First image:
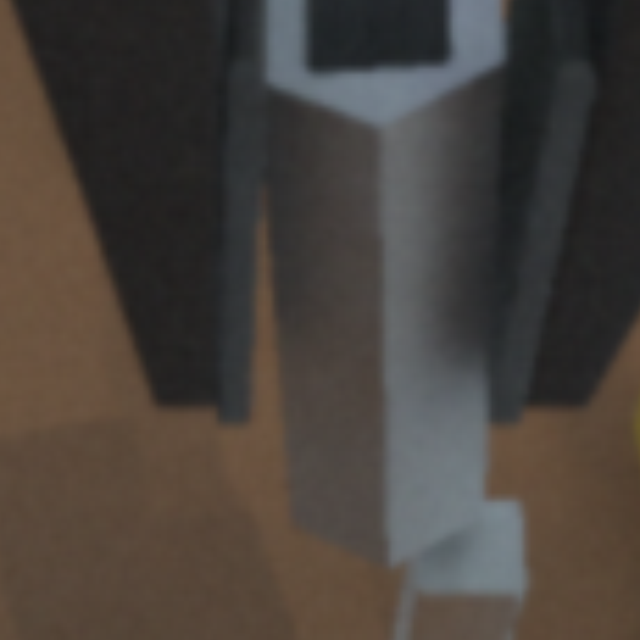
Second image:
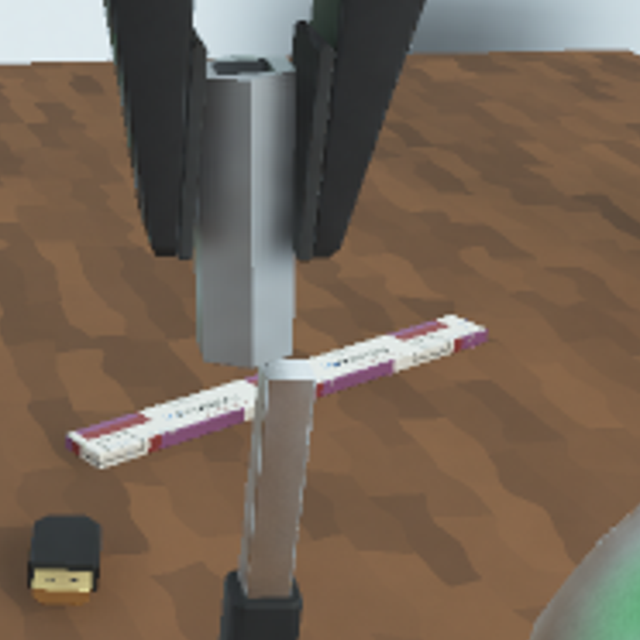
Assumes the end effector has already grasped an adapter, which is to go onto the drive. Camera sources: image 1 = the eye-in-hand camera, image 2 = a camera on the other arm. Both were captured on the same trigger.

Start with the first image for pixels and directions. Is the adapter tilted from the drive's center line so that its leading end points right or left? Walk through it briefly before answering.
Leading end at (385, 477)
30 mm back along its center line: (378, 109)
If it were straight, that would be at (436, 111)
The difference has a component of 57.4 px left
At about 20.77 px/mm, that's 57.4 / 20.77 = 2.8 mm
Its back end leans asin(2.8 / 30) = 5° that way, so its leading end points right
Final answer: Right
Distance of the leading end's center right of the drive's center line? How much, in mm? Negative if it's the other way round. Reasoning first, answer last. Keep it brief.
Leading end at (385, 477), drive at (470, 545)
Gap along the axis ≈ 1.0 mm
Pushed straight on, it lands at (384, 487)
Its miss has a component of 94.3 px left
Scale that way ≈ 16.72 px/mm
Offset = 94.3 / 16.72 = 5.6 mm
Final answer: -5.6
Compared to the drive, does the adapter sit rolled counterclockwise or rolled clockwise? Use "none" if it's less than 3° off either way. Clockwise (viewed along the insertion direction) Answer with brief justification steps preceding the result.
Across its leading end, its midline runs from (290, 482) to (481, 472)
Matched to the drive, that would run from (290, 482) to (481, 472)
So it's rolled about 0°
Final answer: none
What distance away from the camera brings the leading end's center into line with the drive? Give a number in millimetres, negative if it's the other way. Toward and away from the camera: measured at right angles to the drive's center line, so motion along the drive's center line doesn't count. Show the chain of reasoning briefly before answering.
The first image: leading end at (385, 477), drive at (470, 545)
The second image: leading end at (244, 349), drive at (287, 369)
Let g be the gap along the axis, d the offset away from the first image's camera, and s the offset to the right in the first image
s ≈ -5.6 mm
In the first image it looks 3.0 mm out along the axis: 0.55 g + 0.83 d + 0.03 s = 3.0
In the second image it looks 2.1 mm out along the axis: 0.92 g + 0.4 d + 0.02 s = 2.1
Solving: g = 1.0 mm, d = 3.1 mm
Final answer: -3.1
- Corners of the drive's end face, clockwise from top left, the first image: (415, 499), (520, 499), (525, 591), (418, 591)
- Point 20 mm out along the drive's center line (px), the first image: (514, 329)
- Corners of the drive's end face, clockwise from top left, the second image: (258, 359), (307, 359), (317, 380), (267, 380)
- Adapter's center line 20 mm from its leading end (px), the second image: (243, 199)
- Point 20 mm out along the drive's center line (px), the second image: (304, 218)
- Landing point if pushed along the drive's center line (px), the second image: (243, 356)
